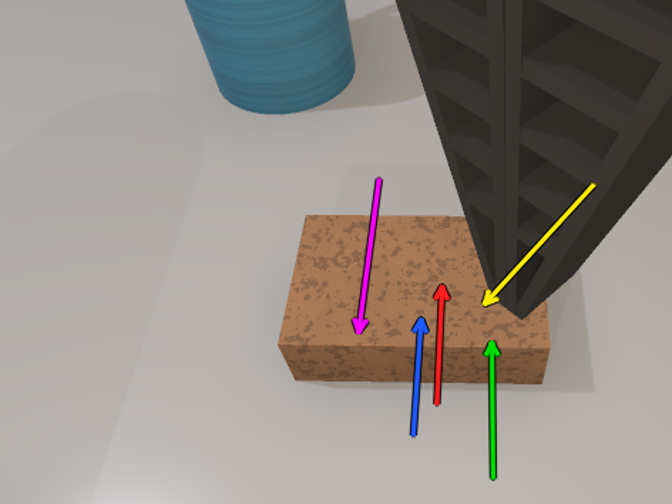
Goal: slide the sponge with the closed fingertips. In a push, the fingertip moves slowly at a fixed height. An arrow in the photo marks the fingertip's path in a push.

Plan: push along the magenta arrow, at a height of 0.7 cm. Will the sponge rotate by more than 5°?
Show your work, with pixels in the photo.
The push goes from [379, 179] to [358, 331].
In the photo, it goes mostly down.
The center of mass is at [420, 297]. Projected to the push's height, it's at [421, 307].
The push's line passes left of the center of mass.
Pushing down, left of the center of mass, turns it counterclockwise.
Answer: Yes.
